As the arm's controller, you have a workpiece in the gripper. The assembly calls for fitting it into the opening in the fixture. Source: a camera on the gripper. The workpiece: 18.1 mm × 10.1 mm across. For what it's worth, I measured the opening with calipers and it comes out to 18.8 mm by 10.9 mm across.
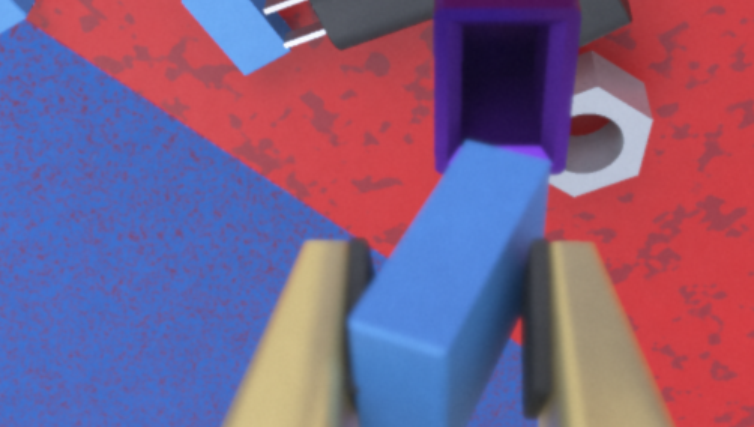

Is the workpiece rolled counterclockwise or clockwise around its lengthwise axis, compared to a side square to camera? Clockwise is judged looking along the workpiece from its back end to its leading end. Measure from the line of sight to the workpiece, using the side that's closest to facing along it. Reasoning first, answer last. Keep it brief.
Across its leading end, its midline runs from (471, 199) to (542, 217)
Square to the camera, that would run from (473, 189) to (539, 226)
So it's rolled about 20° counterclockwise
Final answer: Counterclockwise
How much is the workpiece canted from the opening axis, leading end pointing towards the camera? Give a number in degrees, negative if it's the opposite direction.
-3
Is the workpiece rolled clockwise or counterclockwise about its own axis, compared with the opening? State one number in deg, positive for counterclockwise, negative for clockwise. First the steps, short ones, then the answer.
Across its leading end, its midline runs from (471, 199) to (542, 217)
Matched to the opening, that would run from (471, 199) to (542, 217)
So it's rolled about 0°
Final answer: 0
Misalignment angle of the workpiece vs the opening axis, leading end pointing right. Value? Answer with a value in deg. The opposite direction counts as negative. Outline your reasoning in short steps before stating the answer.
Leading end at (506, 208)
30 mm back along its center line: (404, 388)
If it were straight, that would be at (517, 410)
The difference has a component of 112.5 px left
At about 10.1 px/mm, that's 112.5 / 10.1 = 11.1 mm
Its back end leans asin(11.1 / 30) = 22° that way, so its leading end points right
Final answer: 22
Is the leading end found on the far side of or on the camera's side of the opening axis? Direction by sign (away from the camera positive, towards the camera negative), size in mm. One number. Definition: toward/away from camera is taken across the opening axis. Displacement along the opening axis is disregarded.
4.5
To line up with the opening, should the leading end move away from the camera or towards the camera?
Towards
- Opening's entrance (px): (503, 97)
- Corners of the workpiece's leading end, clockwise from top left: (473, 142), (547, 161), (537, 269), (470, 250)
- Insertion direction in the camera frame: [0.02, -0.69, 0.73]
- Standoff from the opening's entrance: 16.4 mm
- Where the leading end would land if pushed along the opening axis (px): (501, 125)
